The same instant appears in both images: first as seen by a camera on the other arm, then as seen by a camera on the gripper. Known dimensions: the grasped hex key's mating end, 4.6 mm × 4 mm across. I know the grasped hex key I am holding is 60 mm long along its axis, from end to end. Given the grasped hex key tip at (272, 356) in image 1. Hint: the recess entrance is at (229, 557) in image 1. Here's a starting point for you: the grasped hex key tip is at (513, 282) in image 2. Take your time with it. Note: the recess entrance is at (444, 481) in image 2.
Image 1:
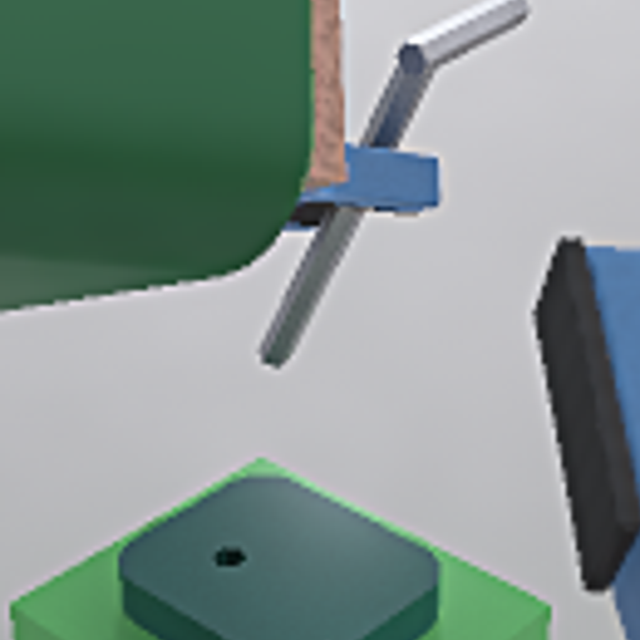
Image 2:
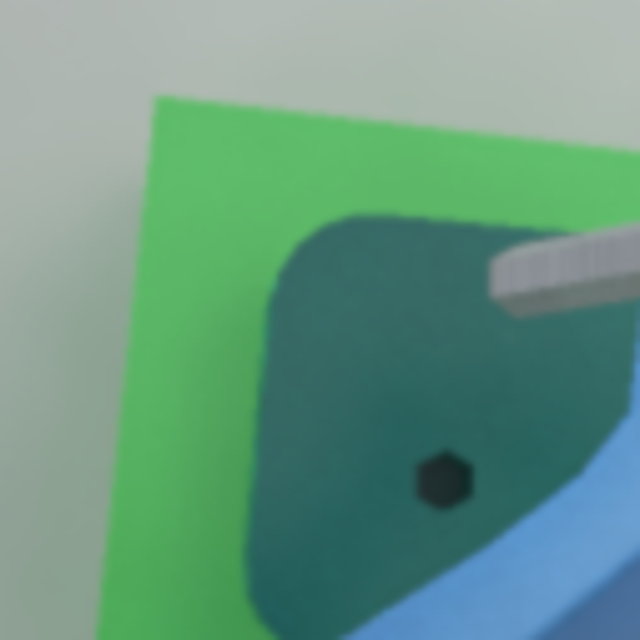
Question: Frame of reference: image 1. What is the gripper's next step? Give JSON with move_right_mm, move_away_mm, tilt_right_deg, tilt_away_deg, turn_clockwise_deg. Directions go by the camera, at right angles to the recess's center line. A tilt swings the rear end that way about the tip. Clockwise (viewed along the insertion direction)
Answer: {"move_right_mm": -7.0, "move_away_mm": -8.5, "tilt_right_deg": -19, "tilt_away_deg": 20, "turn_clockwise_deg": 3}
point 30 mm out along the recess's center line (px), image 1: (223, 380)
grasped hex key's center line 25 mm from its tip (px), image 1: (332, 238)
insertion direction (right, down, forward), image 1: [0.09, 0.87, 0.49]
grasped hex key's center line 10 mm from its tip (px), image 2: (618, 263)
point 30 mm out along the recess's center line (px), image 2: (525, 452)
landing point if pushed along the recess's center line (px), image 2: (439, 341)
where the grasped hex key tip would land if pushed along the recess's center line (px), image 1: (276, 521)
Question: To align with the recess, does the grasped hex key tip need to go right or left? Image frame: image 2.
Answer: right
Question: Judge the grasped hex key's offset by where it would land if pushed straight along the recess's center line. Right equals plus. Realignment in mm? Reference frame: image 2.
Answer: 1.1 mm
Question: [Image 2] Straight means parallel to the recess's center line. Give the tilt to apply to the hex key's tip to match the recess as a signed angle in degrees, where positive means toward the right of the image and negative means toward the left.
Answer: +27°
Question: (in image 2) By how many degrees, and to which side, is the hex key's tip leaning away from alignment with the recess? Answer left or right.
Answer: 27 degrees, left
